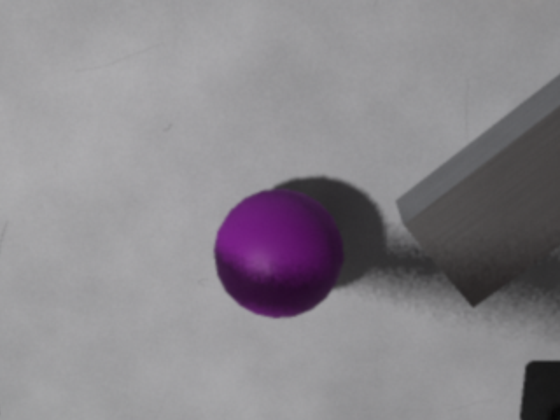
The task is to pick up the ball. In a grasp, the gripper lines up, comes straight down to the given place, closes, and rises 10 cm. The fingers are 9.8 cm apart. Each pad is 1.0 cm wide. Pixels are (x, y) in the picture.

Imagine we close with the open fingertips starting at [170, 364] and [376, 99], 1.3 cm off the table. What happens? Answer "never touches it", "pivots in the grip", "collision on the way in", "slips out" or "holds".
holds
